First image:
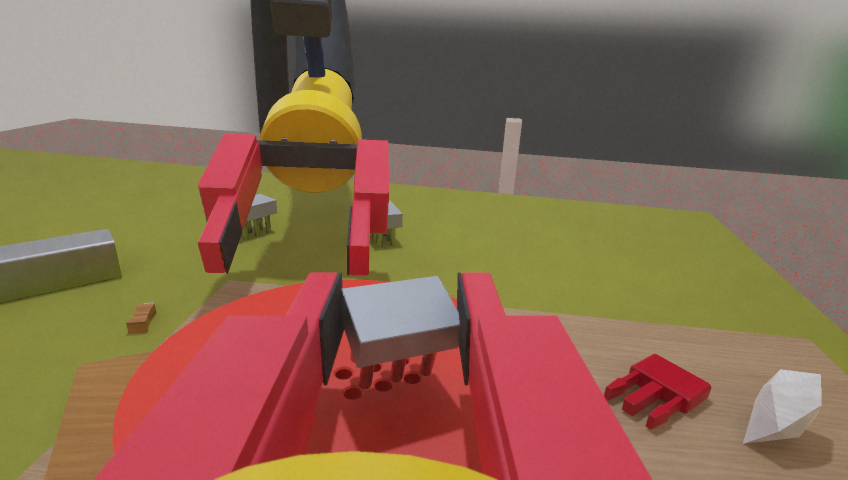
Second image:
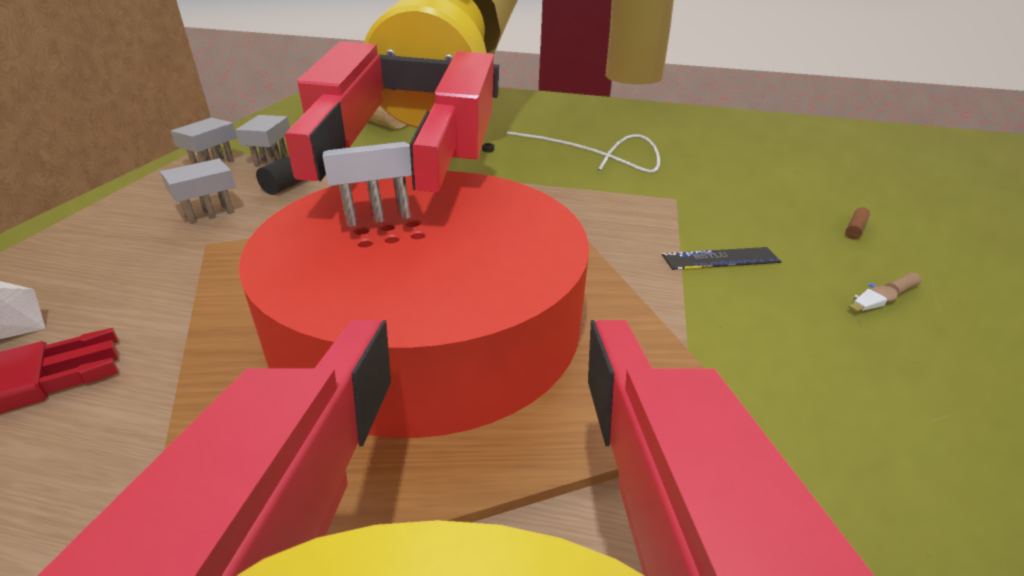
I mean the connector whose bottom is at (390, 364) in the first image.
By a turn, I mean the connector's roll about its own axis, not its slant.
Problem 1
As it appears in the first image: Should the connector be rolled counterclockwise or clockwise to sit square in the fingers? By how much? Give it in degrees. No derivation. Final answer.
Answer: 21° clockwise
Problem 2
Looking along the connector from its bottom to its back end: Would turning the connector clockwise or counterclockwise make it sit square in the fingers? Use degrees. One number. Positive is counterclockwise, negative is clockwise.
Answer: 21
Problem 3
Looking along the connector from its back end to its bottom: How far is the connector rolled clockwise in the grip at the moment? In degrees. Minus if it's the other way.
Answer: -21
